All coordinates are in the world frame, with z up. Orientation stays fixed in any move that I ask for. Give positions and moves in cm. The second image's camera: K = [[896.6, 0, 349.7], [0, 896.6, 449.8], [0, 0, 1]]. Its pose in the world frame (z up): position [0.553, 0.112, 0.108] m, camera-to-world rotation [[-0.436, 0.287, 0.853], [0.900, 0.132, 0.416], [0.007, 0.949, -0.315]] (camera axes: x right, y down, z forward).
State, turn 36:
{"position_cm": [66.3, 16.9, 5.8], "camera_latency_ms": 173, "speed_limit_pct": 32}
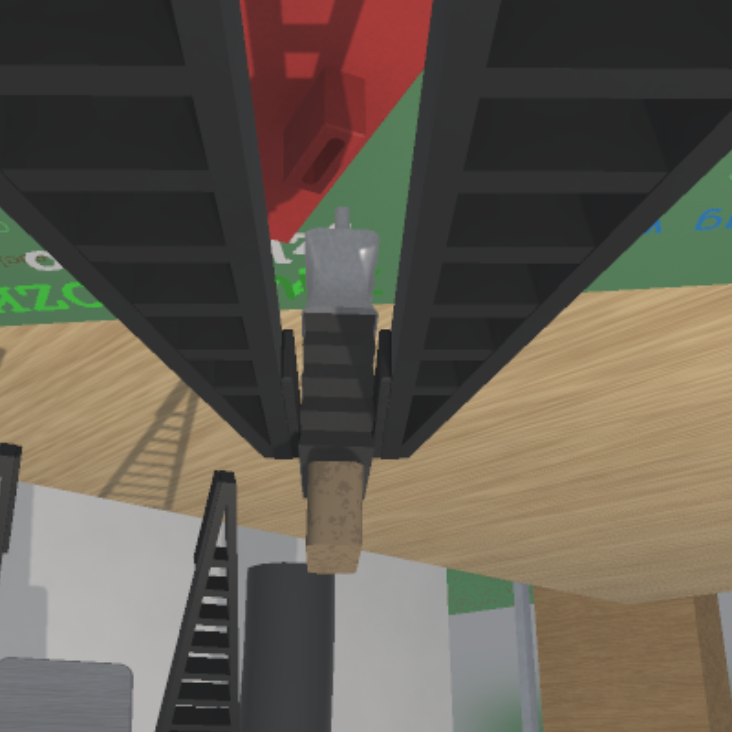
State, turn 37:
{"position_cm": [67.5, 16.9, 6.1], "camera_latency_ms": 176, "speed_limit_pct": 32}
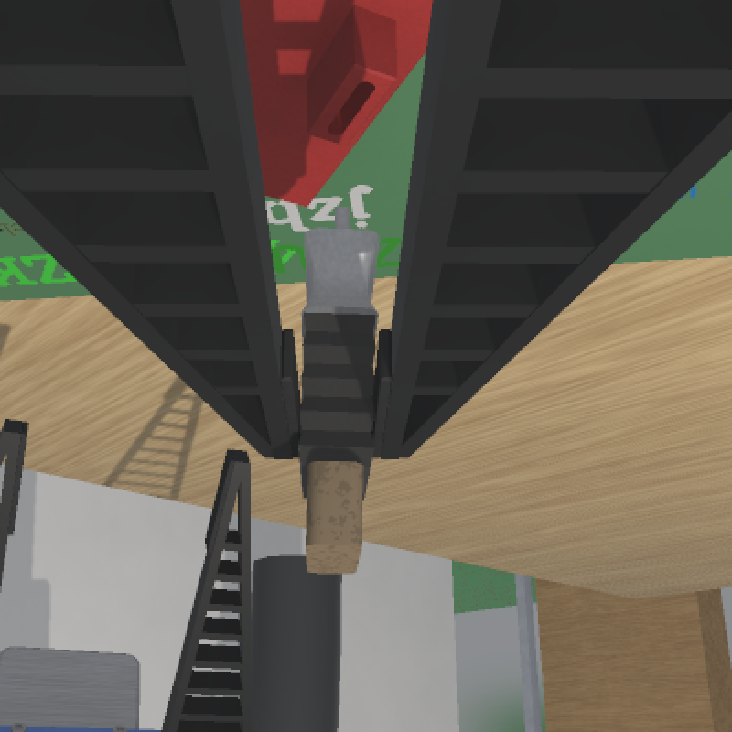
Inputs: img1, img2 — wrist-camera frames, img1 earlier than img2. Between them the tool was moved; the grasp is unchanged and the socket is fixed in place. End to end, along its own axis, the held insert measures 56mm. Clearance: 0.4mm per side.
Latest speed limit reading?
32%
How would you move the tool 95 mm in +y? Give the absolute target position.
[67.5, 26.4, 6.1]
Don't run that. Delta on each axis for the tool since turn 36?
[1.2, 0.0, 0.3]
